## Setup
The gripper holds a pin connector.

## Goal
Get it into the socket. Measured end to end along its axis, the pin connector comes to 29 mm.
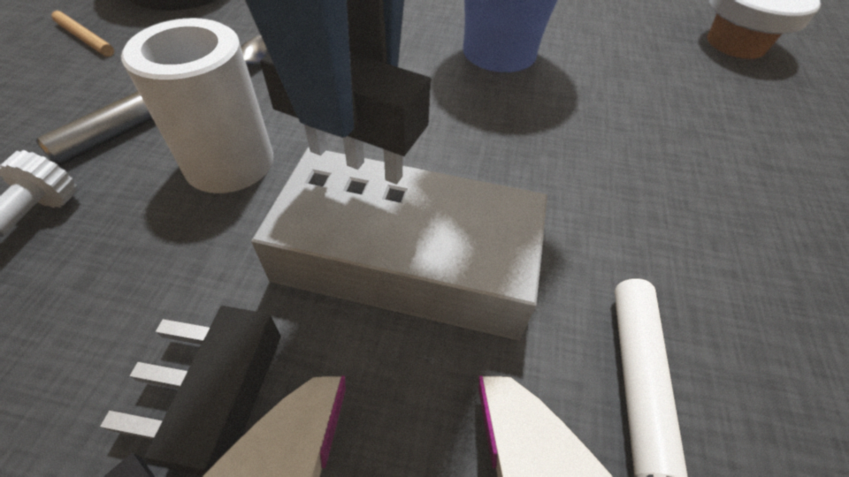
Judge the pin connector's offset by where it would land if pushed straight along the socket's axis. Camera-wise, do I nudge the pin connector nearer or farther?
farther
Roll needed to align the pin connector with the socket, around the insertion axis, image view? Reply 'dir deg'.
ccw 12
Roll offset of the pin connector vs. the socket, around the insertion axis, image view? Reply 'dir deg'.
cw 12
